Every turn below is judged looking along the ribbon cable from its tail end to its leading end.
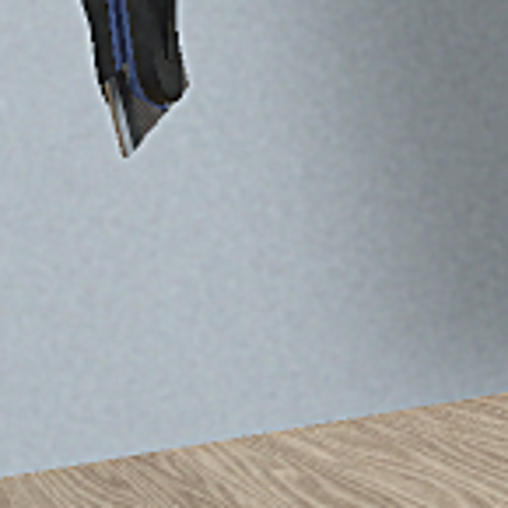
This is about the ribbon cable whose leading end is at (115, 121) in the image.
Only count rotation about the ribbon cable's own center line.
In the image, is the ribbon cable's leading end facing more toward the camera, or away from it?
toward
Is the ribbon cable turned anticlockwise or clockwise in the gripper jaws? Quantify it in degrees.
5° anticlockwise
